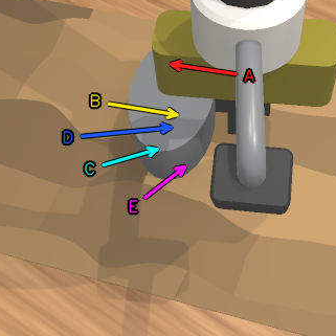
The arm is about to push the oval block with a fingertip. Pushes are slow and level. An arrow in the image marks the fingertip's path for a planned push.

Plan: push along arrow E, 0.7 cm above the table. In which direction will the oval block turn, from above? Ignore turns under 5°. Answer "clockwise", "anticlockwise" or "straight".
anticlockwise
